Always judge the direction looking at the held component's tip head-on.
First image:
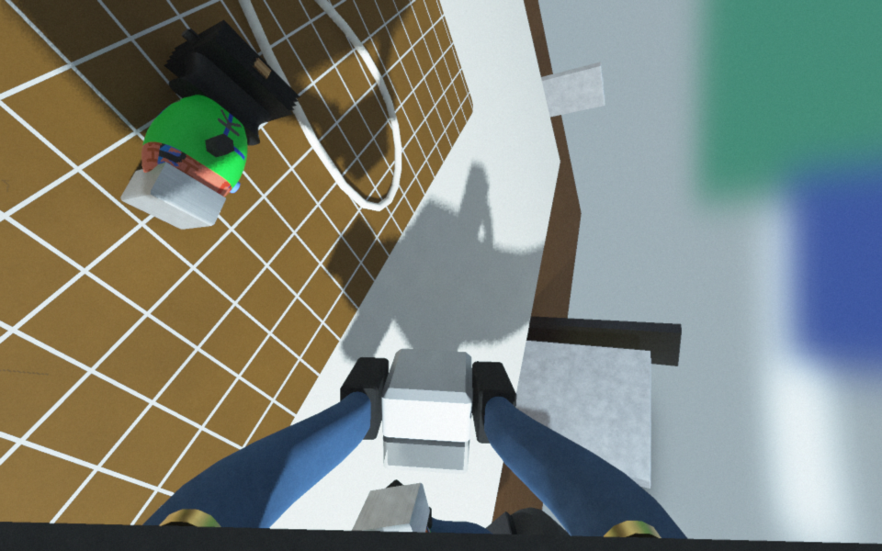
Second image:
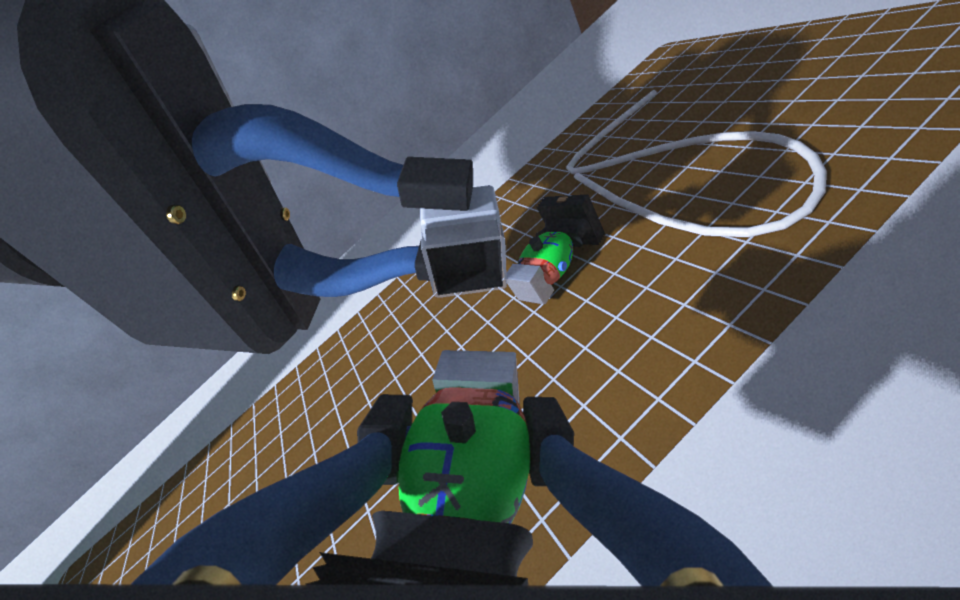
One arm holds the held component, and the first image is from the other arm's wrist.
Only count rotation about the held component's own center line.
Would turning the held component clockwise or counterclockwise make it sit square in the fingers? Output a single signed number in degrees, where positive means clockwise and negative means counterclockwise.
-8
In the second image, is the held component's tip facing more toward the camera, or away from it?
Away
